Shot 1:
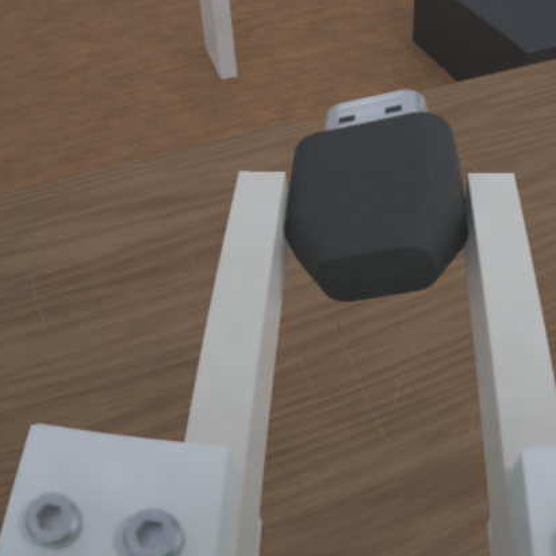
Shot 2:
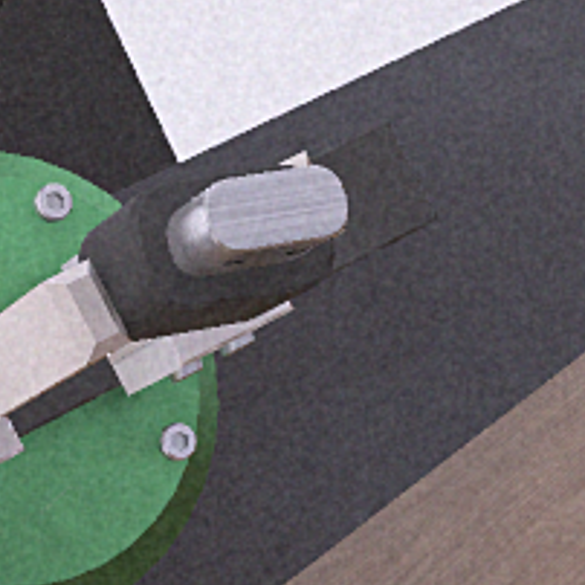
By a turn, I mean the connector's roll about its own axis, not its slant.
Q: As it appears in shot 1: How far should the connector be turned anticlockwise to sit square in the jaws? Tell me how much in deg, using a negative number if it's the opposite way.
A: -15.7
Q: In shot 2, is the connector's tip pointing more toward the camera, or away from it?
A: toward
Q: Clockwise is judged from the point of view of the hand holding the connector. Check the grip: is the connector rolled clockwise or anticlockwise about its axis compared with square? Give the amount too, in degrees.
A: anticlockwise, 15.7°
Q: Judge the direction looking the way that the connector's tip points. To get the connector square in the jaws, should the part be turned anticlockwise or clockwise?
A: clockwise
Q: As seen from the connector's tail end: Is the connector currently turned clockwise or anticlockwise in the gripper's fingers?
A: anticlockwise
